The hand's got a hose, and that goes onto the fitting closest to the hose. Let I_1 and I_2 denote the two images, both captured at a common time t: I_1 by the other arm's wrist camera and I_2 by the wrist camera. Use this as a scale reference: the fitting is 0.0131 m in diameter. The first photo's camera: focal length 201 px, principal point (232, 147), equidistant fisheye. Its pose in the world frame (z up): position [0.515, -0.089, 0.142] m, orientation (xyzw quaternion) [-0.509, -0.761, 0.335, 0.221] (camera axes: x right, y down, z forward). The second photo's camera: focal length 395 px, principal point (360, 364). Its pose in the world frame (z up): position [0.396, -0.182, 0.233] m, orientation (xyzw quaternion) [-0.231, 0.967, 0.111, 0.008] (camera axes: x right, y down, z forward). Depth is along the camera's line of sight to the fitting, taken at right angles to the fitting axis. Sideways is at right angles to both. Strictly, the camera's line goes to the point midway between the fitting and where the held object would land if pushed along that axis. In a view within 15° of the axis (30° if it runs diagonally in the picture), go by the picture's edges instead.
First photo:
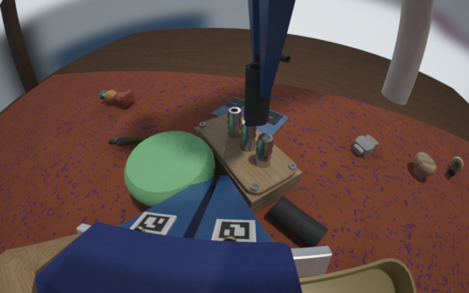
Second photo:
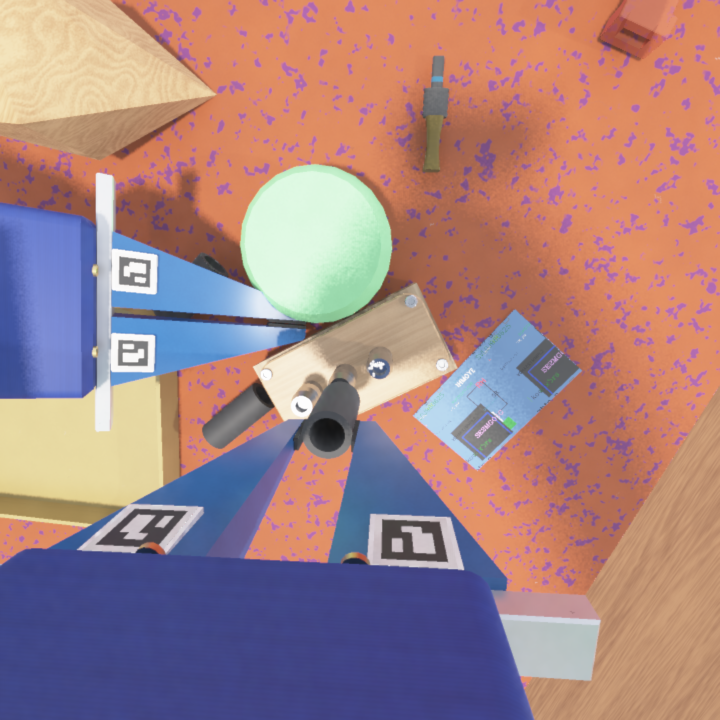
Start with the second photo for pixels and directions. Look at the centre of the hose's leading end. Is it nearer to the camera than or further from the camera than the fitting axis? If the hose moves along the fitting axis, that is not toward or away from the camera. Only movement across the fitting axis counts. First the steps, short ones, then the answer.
The second photo: leading end at (340, 400), fitting at (339, 388)
The first photo: leading end at (255, 119), fitting at (248, 122)
Let g be the gap along the axis, d the offset away from the second photo's camera, and s the offset to the right in the second photo
s ≈ 2.6 mm
In the second photo it looks 5.3 mm out along the axis: 0.29 g + 0.96 d - 0.02 s = 5.3
In the first photo it looks 2.9 mm out along the axis: 0.81 g - 0.13 d + 0.57 s = 2.9
Solving: g = 2.5 mm, d = 4.8 mm
Answer: further
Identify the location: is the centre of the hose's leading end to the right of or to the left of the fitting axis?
right
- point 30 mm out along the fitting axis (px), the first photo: (250, 87)
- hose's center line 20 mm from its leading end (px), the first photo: (257, 96)
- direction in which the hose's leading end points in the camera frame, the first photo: [0.00, 0.73, 0.68]
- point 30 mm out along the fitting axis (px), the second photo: (331, 408)
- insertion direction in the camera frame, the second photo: [0.07, -0.21, 0.98]
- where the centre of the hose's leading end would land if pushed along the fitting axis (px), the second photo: (341, 399)
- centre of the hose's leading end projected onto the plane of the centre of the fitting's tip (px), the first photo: (255, 121)
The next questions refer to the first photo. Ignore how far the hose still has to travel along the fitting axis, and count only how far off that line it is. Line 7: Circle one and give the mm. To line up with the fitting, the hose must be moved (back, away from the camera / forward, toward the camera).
Forward, toward the camera, 1.6 mm
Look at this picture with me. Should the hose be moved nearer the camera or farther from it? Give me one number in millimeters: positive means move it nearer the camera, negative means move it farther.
+1.6 mm
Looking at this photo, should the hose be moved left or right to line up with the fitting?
It should be moved left.
